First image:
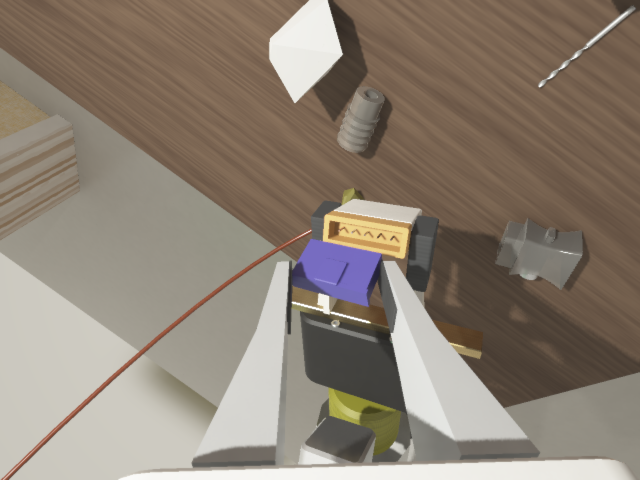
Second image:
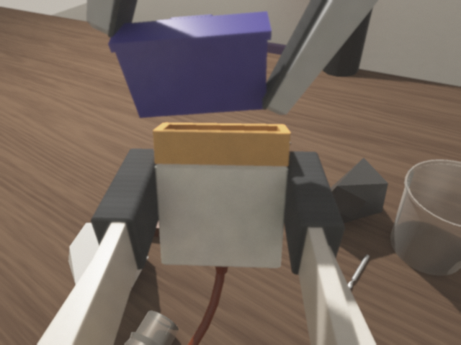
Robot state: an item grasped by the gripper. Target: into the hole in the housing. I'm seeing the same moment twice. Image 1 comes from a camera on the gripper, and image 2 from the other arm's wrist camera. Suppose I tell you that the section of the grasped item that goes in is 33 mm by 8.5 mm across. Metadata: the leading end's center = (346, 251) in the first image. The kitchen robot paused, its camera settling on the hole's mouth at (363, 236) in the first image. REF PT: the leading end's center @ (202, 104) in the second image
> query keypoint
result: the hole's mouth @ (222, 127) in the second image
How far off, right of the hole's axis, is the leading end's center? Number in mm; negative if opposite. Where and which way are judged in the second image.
-6
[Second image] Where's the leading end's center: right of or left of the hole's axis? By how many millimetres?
6 mm left
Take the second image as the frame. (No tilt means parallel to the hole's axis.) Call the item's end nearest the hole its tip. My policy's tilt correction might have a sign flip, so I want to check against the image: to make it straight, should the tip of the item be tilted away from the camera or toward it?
The tip should be tilted toward the camera.
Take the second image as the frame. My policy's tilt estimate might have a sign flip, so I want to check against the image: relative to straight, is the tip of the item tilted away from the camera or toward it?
The tip is tilted away from the camera.
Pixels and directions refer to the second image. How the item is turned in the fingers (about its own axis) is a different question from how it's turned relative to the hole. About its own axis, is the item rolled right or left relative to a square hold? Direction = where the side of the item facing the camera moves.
right
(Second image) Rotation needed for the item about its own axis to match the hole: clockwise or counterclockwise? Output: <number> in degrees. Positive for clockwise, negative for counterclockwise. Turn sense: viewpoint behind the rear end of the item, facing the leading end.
2.3
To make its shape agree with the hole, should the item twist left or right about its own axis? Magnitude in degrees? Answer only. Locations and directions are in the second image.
2.3° left
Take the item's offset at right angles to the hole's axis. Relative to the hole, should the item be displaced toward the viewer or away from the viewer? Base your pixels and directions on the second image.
Away from the viewer
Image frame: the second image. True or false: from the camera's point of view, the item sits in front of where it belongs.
True
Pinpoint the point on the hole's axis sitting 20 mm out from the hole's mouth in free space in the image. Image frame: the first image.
(350, 248)
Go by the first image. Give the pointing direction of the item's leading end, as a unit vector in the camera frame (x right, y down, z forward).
[0.41, -0.72, 0.57]
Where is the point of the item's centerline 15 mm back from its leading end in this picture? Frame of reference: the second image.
(194, 53)
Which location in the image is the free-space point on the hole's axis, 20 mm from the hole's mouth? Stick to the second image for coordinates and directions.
(222, 55)
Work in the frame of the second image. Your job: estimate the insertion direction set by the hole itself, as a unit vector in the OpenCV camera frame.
[-0.01, 0.95, 0.32]
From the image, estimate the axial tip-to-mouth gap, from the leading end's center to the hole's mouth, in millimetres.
7
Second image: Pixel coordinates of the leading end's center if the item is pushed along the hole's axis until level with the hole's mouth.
(203, 131)
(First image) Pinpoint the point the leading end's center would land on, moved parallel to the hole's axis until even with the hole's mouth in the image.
(351, 246)
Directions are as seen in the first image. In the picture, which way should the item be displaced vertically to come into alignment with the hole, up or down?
Up
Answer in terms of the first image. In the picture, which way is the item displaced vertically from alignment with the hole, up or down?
Down
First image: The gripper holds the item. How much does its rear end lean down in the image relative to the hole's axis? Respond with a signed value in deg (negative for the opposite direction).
31.8
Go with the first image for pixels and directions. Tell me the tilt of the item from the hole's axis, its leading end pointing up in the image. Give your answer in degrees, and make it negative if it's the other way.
31.8
